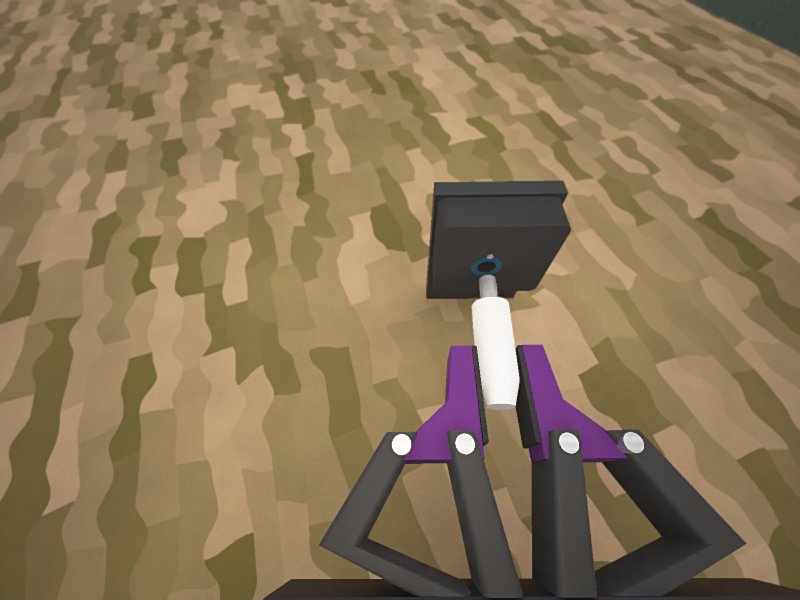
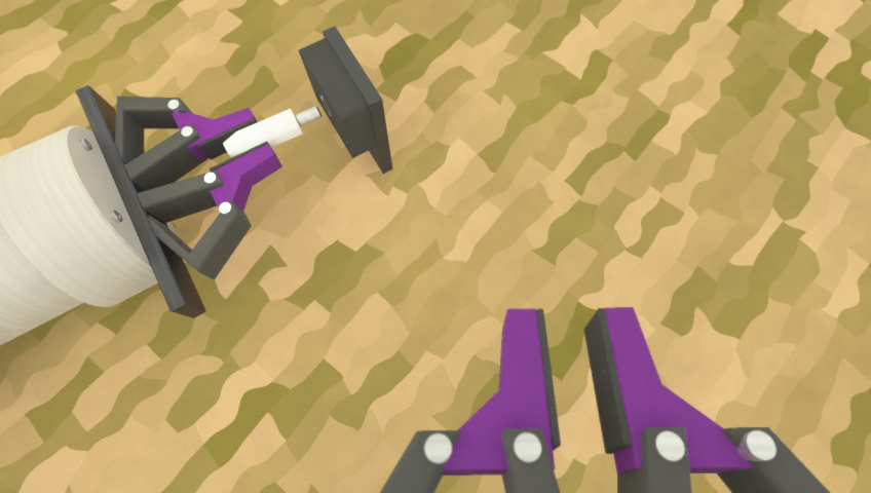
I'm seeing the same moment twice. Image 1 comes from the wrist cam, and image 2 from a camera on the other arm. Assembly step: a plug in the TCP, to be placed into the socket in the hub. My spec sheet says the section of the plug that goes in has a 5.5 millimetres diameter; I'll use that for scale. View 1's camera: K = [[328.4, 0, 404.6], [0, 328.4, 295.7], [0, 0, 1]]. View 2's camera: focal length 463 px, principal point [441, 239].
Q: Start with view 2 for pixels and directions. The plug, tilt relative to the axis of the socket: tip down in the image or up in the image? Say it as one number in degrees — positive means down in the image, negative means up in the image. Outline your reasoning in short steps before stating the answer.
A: Tip at [319, 111]
30 mm back along its center line: [255, 139]
If it were straight, that would be at [256, 141]
The difference has a component of 2.7 px up in the image
At about 2.49 px/mm, that's 2.7 / 2.49 = 1.1 mm
Its rear end leans asin(1.1 / 30) = 2° that way, so its tip points down in the image
=> 2
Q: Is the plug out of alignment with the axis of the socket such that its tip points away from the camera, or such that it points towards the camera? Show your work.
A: If it were straight, the plug would be seen about 85° from end-on
It's seen about 87° from end-on
Its rear end leans 87 - 85 = 2° away from the camera, so its tip points towards the camera
=> towards
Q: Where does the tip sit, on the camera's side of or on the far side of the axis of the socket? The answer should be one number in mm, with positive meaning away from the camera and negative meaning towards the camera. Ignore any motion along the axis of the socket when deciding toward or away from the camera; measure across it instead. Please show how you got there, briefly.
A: View 2: tip at [319, 111], socket at [325, 105]
View 1: tip at [487, 277], socket at [486, 266]
Let g be the gap along the axis, d the offset away from view 2's camera, and s the offset downward in view 2
s ≈ 1.0 mm
In view 2 it looks 3.4 mm out along the axis: 0.99 g + 0.1 d = 3.4
In view 1 it looks -0.4 mm across the axis (right is positive): -0.78 d + 0.63 s = -0.4
Solving: g = 3.3 mm, d = 1.3 mm
=> 1.3
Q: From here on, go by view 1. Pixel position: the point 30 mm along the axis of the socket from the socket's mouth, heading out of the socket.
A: [500, 350]
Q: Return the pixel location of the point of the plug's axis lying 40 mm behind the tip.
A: [500, 398]
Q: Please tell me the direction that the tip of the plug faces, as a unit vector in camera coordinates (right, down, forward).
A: [0.04, -0.86, 0.52]
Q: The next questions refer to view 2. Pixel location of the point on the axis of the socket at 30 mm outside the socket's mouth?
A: [262, 136]
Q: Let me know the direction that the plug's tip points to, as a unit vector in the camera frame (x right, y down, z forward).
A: [0.88, -0.45, 0.17]
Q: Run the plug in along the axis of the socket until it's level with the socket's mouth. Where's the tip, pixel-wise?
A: [326, 108]
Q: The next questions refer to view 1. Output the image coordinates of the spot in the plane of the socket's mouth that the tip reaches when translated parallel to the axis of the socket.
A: [485, 269]
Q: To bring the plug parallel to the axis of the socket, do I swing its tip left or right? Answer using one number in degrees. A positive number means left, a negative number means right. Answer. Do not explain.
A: 3
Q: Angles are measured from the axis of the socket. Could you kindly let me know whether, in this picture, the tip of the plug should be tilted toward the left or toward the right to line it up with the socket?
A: The tip should be tilted toward the left.
